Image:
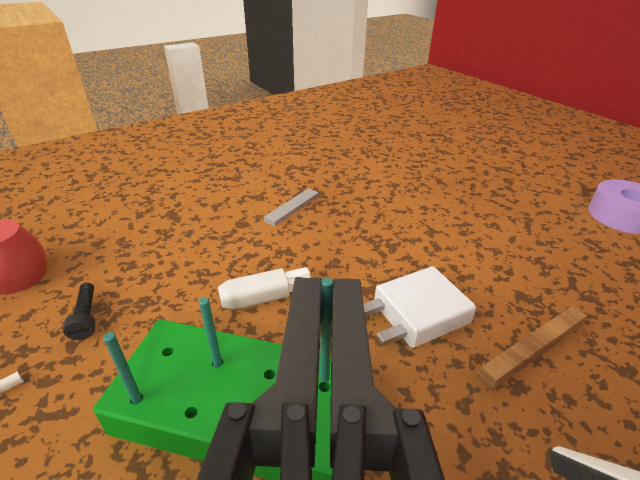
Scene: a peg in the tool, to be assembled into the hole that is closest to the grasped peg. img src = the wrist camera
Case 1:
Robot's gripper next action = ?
It's lined up and straight, so guide it straight in.
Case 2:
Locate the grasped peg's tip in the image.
[324, 378]
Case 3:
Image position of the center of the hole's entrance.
[324, 386]
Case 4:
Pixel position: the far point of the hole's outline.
[324, 381]
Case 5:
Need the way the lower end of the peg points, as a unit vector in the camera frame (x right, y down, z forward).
[-0.01, 0.80, 0.60]
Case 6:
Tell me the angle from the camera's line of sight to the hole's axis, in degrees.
34 degrees
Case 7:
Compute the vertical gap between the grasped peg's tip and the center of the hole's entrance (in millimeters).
5.9 mm
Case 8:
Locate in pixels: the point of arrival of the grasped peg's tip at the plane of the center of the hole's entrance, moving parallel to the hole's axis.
[324, 386]
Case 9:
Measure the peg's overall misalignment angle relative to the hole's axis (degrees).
0 degrees
